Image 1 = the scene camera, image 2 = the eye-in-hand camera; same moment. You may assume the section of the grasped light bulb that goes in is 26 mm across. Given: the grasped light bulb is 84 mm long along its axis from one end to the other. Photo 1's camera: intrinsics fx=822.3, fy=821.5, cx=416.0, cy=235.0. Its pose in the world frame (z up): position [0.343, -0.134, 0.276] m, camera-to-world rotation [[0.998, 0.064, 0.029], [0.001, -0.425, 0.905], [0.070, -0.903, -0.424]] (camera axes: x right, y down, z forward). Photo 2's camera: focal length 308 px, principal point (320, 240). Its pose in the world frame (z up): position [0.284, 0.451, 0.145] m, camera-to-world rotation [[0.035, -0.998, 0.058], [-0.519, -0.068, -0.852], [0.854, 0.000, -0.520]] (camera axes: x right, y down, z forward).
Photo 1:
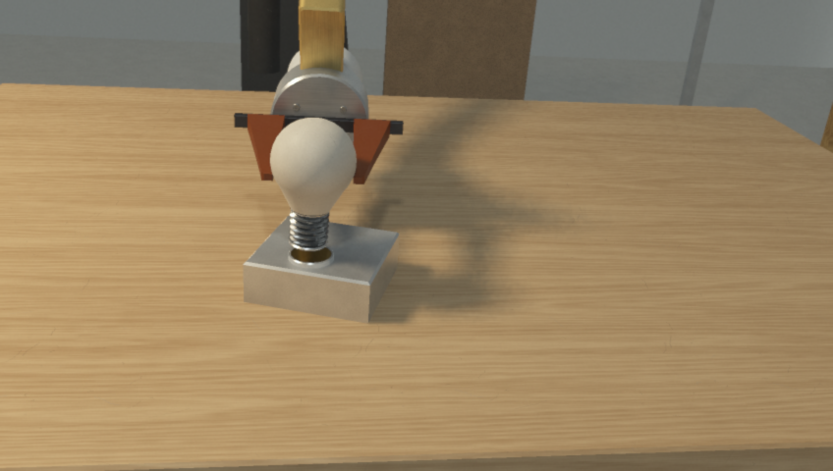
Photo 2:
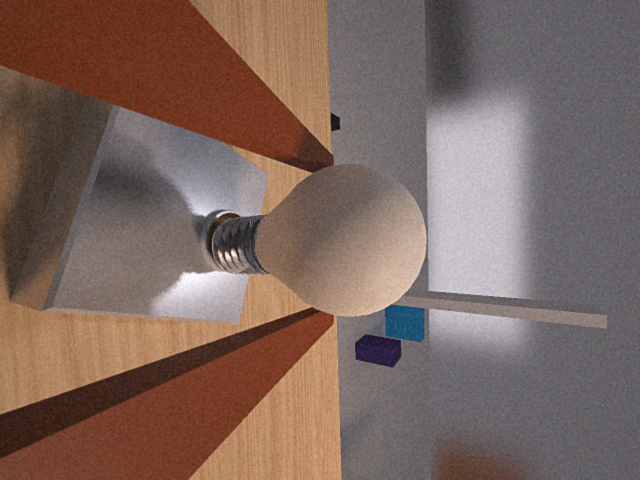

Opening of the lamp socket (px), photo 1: (311, 253)
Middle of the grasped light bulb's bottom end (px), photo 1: (307, 243)
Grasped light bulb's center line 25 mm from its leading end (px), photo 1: (310, 208)
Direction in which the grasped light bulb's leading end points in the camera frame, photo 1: [-0.12, 0.89, 0.43]
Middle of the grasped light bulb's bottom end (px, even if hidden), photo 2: (233, 246)
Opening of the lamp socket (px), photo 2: (231, 240)
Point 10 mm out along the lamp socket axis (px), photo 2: (247, 240)
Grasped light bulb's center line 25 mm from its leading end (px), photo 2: (276, 243)
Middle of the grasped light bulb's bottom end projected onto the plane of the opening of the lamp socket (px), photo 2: (224, 246)
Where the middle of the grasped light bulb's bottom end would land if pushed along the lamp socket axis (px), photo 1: (307, 250)
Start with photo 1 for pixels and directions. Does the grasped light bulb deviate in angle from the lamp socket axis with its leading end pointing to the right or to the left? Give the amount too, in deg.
2.7 deg left
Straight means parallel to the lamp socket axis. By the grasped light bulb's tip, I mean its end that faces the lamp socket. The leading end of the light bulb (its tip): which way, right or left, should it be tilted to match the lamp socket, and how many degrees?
Right, 2.7°
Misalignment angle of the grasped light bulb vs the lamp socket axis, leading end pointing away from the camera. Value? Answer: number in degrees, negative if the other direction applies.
0.9
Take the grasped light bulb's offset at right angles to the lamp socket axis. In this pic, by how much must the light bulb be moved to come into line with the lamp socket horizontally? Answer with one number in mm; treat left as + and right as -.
-2.2 mm
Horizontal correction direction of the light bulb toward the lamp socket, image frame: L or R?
R
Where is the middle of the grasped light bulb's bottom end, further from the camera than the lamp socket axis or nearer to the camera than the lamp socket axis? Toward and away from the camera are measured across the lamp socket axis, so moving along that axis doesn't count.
Further
